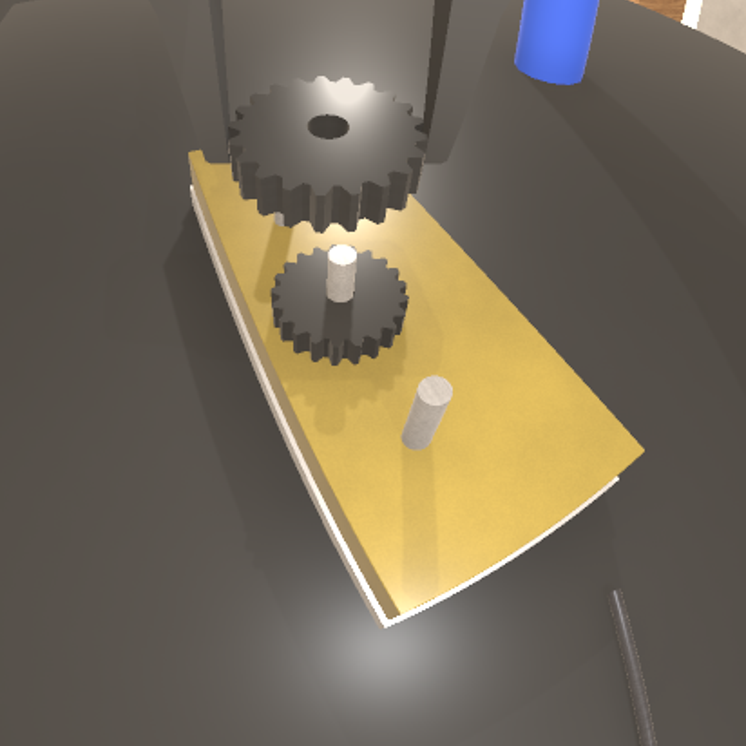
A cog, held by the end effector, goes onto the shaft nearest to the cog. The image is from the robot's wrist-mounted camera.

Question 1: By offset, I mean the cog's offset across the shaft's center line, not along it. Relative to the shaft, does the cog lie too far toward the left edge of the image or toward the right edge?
It lies too far toward the left edge.
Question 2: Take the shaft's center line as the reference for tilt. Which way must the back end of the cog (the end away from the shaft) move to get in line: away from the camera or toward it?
Away from the camera
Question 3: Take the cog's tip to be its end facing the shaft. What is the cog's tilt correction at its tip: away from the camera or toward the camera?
The tip needs 6° toward the camera.
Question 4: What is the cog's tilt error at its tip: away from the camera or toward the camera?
The tip is off by 6° away from the camera.
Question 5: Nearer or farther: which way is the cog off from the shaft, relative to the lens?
Nearer
